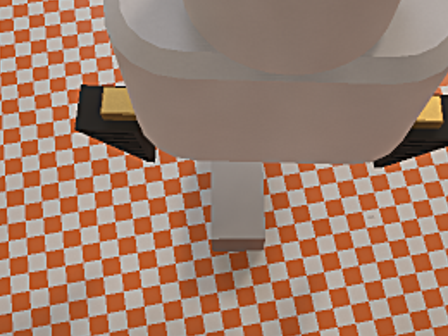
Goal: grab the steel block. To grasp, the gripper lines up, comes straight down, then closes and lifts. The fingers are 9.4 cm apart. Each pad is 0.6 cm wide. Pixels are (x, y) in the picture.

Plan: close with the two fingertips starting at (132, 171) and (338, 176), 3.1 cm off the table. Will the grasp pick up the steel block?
No
